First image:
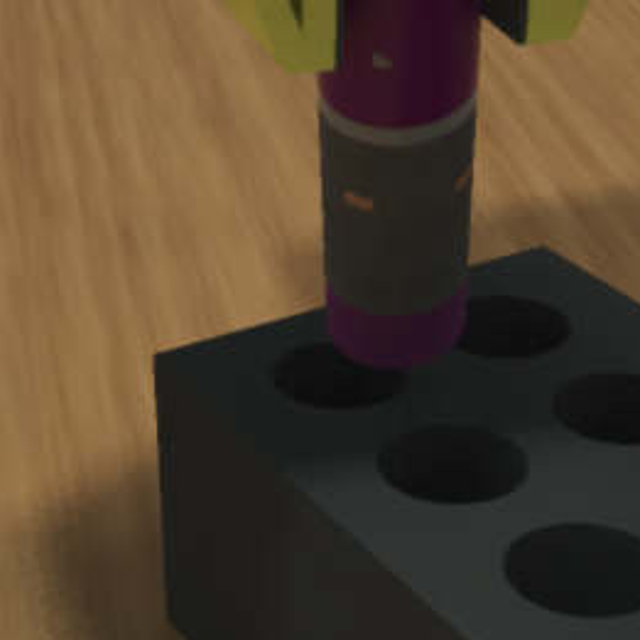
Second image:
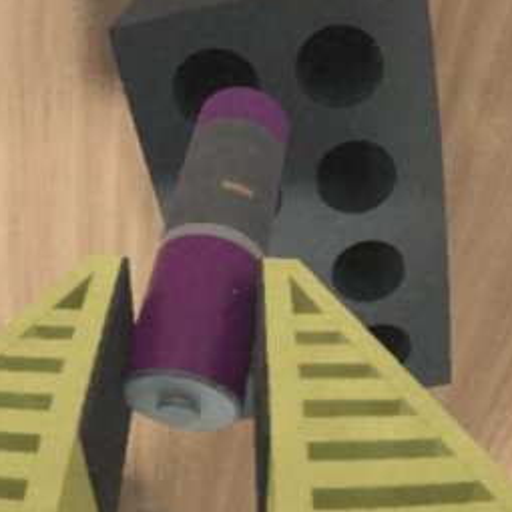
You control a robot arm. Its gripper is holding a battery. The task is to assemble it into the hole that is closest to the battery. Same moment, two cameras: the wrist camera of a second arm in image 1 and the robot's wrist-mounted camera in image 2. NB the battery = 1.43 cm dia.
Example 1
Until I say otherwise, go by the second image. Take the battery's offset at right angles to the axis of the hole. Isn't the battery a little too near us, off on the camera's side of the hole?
No

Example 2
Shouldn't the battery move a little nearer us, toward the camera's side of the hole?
Yes

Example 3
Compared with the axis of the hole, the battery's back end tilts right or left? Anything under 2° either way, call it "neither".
left

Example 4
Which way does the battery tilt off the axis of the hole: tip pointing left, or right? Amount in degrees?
7° right

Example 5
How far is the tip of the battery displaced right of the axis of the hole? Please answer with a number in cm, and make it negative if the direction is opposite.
+0.50

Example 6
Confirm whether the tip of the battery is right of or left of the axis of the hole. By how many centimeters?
0.50 cm right

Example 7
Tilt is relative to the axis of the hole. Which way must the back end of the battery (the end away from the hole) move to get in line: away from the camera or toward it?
Toward it

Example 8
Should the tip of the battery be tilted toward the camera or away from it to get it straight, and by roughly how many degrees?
Away from the camera, 18°
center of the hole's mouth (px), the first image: (340, 374)
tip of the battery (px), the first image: (395, 320)
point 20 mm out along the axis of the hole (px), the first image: (344, 194)
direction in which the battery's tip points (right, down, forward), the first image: [0.09, 0.54, 0.84]
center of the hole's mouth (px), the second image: (215, 90)
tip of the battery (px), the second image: (244, 122)
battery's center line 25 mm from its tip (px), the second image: (216, 238)
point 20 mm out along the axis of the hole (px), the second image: (209, 135)
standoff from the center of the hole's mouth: 0.70 cm
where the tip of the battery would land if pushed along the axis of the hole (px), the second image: (244, 107)
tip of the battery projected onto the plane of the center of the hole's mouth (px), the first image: (392, 380)

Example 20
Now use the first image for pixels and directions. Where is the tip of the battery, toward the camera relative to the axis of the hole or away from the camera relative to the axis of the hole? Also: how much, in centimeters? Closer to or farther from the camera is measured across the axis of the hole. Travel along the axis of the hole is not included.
0.11 cm toward

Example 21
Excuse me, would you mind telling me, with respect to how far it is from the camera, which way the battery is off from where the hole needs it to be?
Too near the camera
